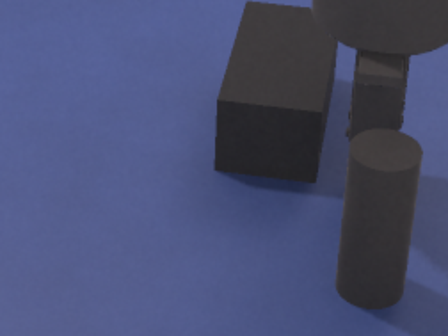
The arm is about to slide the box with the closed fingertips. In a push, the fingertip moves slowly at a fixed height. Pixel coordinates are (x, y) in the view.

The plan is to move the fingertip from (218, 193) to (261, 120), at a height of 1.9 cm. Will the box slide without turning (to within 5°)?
Yes
